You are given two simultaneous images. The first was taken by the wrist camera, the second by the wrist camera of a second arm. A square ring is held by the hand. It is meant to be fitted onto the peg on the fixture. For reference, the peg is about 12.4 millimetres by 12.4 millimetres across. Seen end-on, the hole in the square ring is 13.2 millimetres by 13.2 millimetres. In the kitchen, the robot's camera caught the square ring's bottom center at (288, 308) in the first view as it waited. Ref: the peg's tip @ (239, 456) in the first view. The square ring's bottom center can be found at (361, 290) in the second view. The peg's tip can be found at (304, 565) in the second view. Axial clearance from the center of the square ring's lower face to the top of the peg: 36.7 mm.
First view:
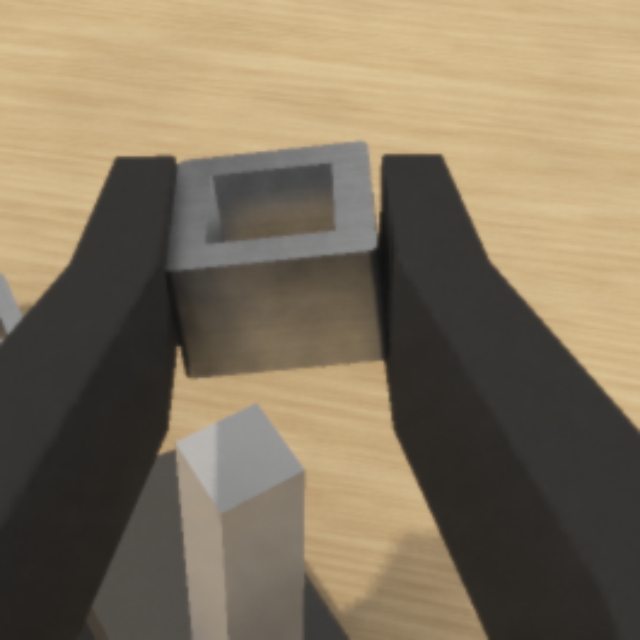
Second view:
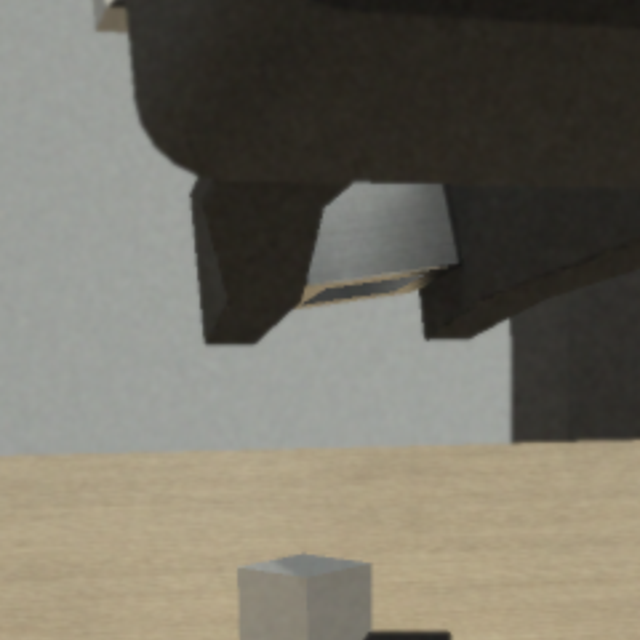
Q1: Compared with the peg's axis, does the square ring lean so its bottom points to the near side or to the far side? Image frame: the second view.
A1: Near side

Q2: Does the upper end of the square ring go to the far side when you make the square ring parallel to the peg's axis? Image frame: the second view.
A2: No

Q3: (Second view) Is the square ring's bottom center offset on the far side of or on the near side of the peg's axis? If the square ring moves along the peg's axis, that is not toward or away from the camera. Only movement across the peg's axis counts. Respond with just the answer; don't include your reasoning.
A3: Near side

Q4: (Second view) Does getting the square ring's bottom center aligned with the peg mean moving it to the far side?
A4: Yes

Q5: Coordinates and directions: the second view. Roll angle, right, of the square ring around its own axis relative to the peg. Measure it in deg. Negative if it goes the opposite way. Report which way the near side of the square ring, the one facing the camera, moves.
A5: -31

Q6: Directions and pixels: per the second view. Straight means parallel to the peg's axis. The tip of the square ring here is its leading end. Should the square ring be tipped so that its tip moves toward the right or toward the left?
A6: Its tip should move toward the left.

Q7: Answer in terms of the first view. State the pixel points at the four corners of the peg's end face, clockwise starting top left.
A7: (175, 442), (256, 402), (305, 470), (220, 513)

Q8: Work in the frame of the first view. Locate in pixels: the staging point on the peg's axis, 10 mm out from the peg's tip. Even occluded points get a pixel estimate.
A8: (237, 408)

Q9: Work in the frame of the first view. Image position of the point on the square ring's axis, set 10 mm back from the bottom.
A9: (275, 232)

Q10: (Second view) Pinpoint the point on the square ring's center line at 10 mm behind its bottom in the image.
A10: (345, 214)

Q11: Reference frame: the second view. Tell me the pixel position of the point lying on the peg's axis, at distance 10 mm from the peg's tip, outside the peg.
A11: (303, 491)

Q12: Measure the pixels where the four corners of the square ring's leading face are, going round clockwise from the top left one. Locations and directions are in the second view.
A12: (261, 315), (302, 287), (465, 264), (414, 292)

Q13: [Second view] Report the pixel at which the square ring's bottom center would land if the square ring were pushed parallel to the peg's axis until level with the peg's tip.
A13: (365, 570)

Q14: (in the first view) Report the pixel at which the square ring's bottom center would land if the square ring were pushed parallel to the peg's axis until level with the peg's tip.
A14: (288, 501)

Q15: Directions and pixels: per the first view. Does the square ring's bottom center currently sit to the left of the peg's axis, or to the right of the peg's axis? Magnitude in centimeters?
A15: 0.61 cm right

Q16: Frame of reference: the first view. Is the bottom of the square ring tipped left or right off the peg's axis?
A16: Right

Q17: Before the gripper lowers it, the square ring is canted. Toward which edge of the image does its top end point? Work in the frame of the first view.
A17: Left
